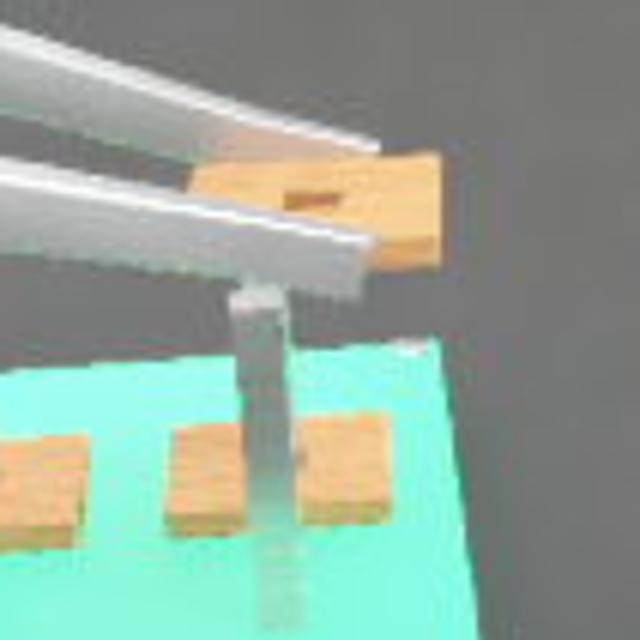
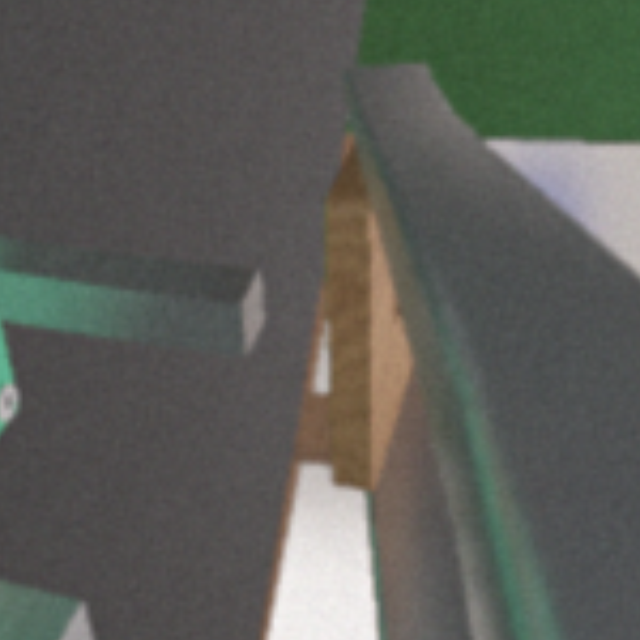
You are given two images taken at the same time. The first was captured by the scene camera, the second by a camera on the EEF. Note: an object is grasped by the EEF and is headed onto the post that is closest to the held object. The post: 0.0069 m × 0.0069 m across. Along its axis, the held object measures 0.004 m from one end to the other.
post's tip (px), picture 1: (254, 300)
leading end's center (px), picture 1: (315, 229)
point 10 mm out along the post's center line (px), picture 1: (249, 234)
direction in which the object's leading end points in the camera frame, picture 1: [0.01, 0.93, 0.37]
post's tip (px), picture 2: (253, 312)
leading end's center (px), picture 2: (362, 272)
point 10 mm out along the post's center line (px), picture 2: (345, 321)
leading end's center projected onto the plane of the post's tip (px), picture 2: (275, 265)
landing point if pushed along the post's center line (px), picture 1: (320, 295)
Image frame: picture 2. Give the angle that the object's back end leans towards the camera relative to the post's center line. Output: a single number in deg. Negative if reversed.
0
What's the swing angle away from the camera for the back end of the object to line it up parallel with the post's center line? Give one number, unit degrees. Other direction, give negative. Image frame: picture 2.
0
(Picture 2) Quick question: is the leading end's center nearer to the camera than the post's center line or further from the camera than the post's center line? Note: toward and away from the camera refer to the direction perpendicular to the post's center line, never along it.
further
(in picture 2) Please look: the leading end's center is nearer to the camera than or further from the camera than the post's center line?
further
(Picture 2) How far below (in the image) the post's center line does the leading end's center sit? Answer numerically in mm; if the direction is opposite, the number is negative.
-6
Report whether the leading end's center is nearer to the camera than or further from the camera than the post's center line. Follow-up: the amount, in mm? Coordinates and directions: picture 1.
0 mm
